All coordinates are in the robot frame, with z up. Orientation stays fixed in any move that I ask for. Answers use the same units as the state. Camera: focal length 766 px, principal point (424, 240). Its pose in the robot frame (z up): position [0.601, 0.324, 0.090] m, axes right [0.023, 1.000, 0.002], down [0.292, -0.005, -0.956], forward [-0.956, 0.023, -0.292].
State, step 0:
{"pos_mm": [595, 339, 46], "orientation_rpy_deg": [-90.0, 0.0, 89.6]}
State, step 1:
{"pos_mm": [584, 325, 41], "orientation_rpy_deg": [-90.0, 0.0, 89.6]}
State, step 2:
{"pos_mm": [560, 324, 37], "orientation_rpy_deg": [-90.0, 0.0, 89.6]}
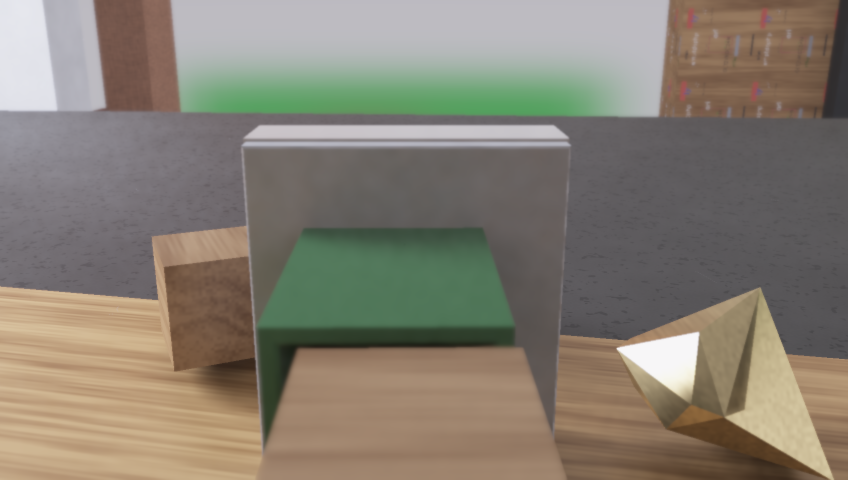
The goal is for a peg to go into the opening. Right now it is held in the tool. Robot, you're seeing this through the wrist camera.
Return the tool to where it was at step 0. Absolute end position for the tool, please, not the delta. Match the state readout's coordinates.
[595, 339, 46]
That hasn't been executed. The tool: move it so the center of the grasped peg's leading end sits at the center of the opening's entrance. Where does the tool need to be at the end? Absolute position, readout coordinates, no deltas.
[556, 321, 35]
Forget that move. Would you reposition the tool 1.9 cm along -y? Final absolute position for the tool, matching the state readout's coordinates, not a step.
[560, 305, 37]
